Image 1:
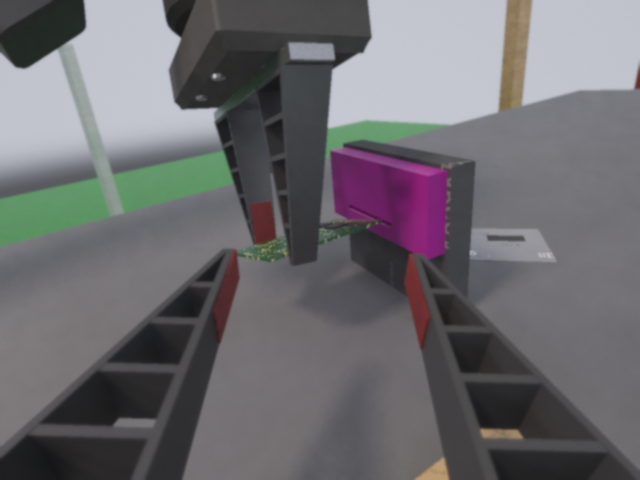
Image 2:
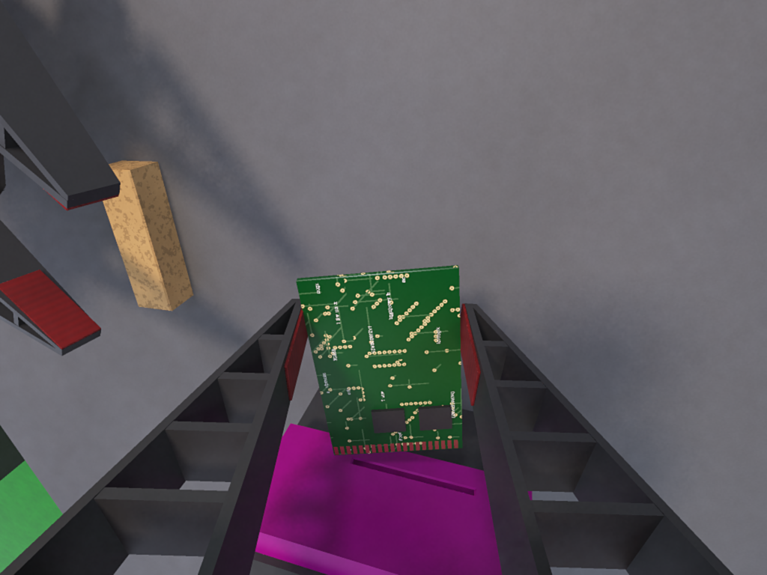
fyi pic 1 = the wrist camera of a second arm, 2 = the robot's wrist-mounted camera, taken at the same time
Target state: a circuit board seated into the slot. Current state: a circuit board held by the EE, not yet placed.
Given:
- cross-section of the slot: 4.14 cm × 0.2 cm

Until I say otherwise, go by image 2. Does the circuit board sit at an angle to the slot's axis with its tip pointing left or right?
Right
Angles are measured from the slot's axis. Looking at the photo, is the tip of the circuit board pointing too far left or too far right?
It's pointing too far right.
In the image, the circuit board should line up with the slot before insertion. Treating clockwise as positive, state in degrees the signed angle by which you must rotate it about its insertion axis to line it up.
+14.1°
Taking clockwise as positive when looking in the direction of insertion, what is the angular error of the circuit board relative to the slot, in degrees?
-14.1°
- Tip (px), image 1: (355, 221)
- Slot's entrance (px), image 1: (368, 215)
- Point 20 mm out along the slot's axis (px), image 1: (337, 224)
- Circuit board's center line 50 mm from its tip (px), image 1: (275, 248)
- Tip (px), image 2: (397, 450)
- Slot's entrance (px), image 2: (411, 475)
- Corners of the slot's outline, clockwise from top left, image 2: (353, 458), (474, 489), (474, 494), (351, 462)
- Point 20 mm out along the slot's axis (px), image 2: (416, 432)
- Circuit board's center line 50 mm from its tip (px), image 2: (382, 318)
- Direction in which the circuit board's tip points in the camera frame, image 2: [0.10, 0.88, 0.47]
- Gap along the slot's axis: 12 mm
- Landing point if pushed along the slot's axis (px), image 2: (395, 474)
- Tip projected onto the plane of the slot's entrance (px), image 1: (373, 215)
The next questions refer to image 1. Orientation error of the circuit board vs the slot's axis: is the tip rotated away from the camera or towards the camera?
Away
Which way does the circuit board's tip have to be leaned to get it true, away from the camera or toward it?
Toward
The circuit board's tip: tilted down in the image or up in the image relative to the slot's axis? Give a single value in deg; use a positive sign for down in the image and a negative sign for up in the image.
-2.0
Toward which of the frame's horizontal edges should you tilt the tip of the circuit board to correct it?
Toward the bottom edge
